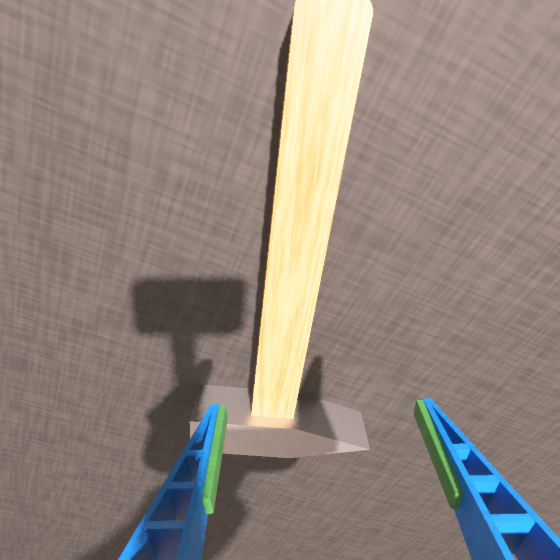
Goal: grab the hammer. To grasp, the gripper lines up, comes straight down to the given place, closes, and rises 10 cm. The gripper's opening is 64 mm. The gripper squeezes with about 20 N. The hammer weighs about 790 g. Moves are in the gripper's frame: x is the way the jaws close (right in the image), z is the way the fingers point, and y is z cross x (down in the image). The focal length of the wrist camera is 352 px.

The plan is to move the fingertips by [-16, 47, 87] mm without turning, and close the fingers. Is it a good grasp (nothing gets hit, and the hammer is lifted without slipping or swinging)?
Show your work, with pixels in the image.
Open fingertips: [227, 347] and [330, 344]
Their height above the table: 10 mm
Way in: clear.
The fingers overlap it by 13 mm from their tips.
Width at the pads: 28 mm
Once gripped, the pads press on it about 5° from head-on.
Weight: about 790 g
Center of mass: [266, 408], 52 mm horizontally from the middle of where it's gripped
That's more twist than the pads can resist.
Answer: No.
